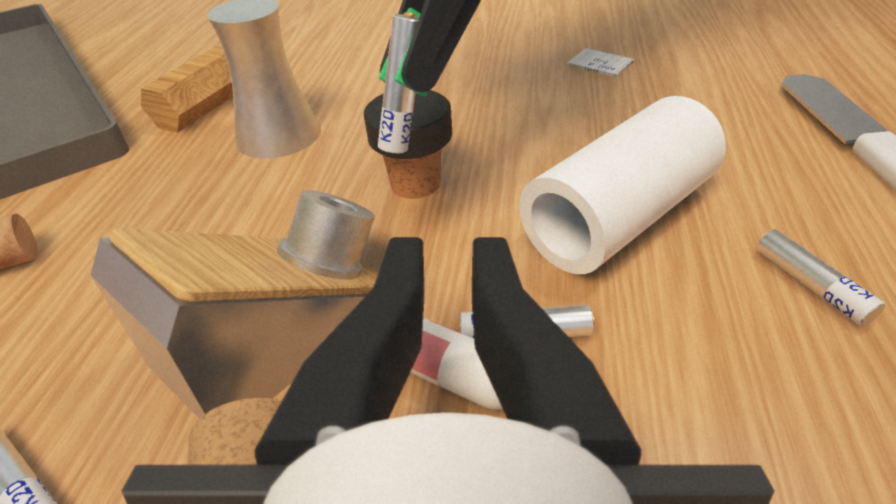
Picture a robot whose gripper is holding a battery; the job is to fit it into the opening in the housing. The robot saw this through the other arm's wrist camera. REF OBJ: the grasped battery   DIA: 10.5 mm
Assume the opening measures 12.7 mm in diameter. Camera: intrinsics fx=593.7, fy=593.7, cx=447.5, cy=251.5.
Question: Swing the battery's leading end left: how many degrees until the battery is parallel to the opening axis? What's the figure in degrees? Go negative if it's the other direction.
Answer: 12

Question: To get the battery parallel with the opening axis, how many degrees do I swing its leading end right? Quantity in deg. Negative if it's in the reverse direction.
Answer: -12

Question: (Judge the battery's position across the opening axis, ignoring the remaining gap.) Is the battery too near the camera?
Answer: No

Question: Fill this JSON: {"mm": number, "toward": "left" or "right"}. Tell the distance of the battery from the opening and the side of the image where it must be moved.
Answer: {"mm": 11, "toward": "left"}

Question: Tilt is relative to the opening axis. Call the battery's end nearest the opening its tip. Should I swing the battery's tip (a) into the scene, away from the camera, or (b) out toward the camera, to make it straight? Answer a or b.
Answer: b
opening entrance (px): (338, 203)
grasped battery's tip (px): (392, 148)
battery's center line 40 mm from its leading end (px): (407, 30)
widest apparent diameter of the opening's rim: 37 px
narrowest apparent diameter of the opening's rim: 7 px
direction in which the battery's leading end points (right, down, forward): [-0.16, 0.88, 0.45]
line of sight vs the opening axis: 79°
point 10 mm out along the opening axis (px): (347, 177)
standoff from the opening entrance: 24 mm
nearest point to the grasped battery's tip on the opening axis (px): (361, 137)
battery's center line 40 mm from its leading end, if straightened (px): (431, 36)
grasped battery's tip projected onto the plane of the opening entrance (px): (370, 212)
